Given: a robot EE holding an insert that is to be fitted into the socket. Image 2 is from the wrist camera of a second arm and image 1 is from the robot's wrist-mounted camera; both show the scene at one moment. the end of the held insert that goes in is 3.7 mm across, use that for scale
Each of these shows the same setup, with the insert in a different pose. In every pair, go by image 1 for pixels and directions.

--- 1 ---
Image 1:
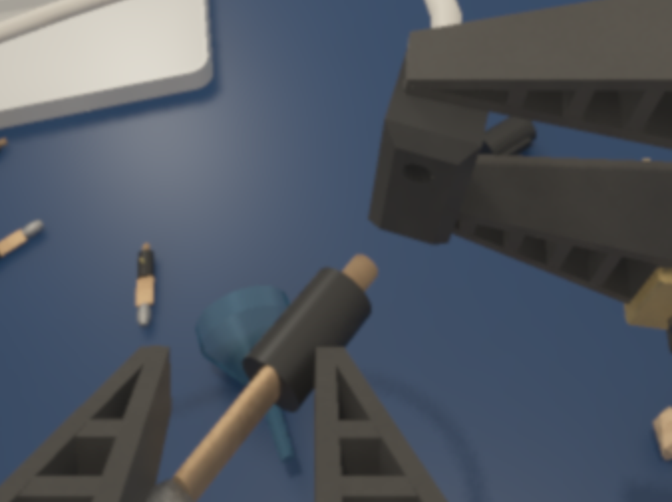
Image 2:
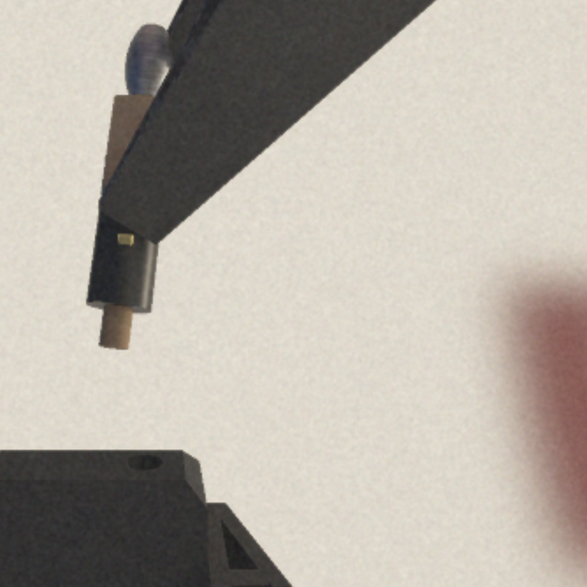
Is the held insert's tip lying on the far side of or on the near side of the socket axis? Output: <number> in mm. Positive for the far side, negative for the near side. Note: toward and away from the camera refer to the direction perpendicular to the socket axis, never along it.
+4

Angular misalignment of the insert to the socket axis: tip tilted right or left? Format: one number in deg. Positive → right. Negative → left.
+20

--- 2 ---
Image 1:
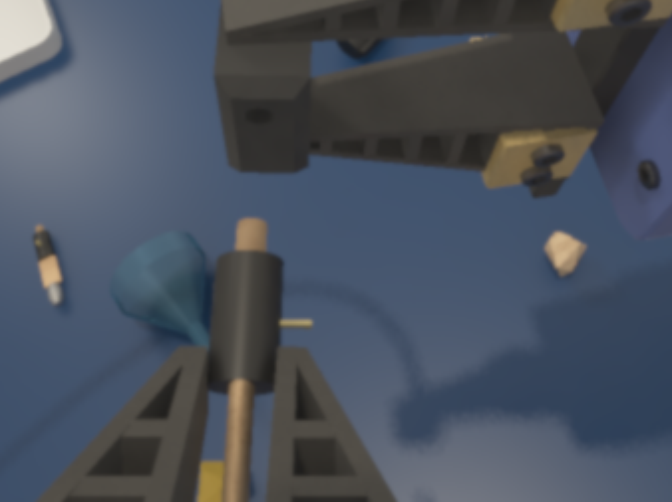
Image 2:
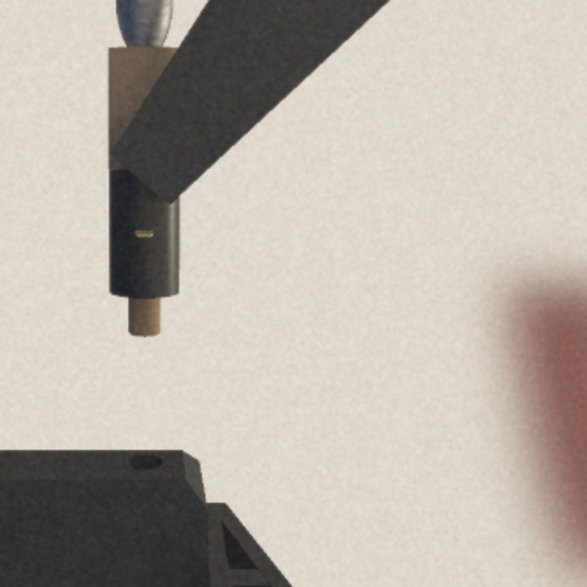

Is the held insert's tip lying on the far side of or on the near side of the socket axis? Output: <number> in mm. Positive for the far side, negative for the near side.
0

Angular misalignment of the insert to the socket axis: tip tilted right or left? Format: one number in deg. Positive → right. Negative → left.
0

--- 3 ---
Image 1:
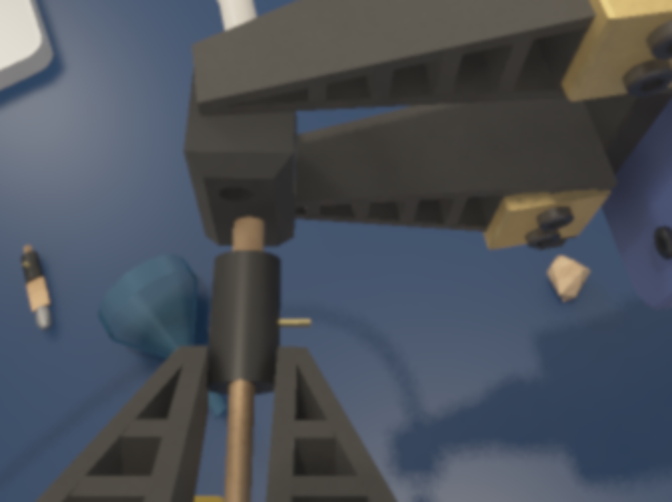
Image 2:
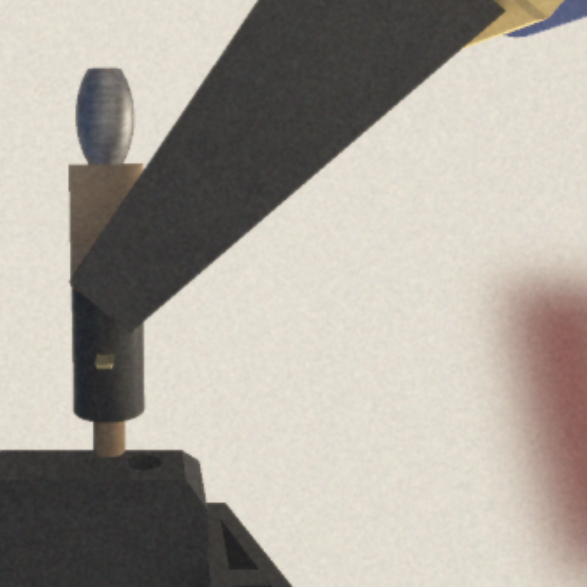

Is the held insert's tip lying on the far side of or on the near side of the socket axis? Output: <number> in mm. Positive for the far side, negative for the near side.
+4

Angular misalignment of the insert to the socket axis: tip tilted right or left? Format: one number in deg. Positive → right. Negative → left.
-1

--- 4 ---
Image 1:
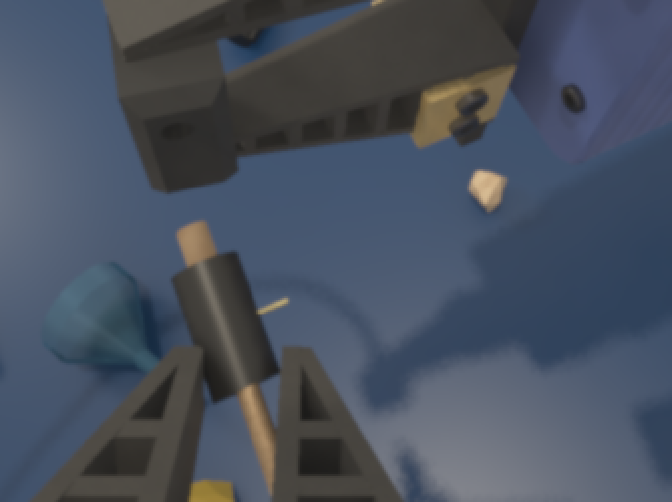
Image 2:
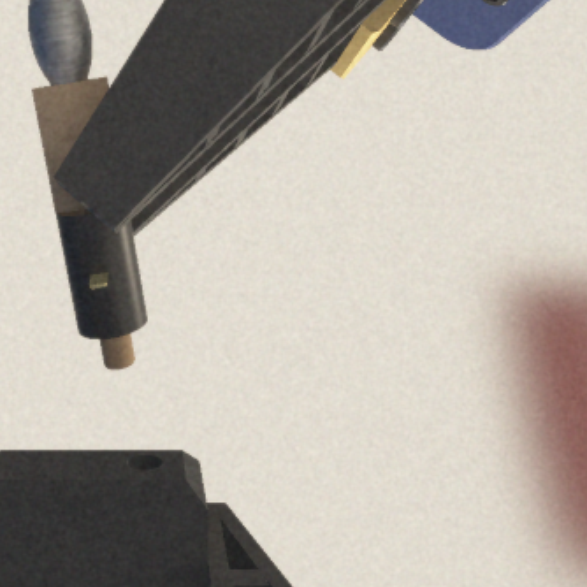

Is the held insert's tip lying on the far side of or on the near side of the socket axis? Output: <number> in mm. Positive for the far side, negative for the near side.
+3

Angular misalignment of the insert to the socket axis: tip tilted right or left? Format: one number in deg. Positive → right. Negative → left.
-9

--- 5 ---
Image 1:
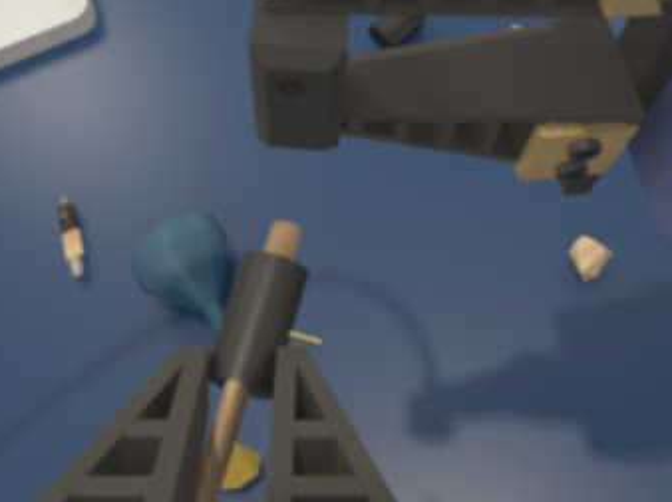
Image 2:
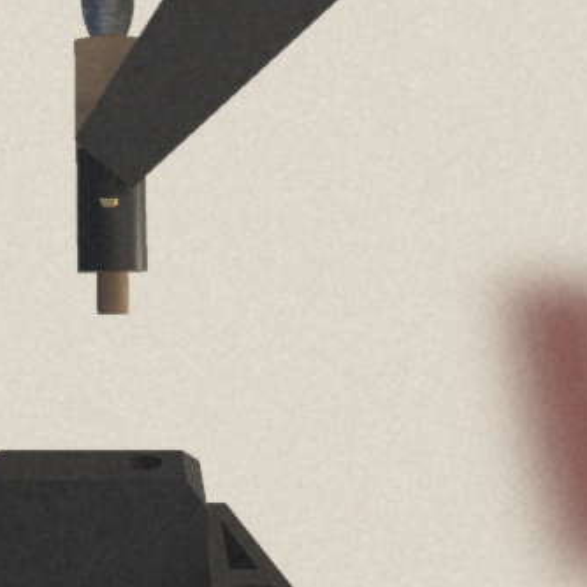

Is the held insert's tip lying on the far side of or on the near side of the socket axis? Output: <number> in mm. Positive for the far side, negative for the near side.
+4

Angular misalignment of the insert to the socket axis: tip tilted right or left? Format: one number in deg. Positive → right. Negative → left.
+11
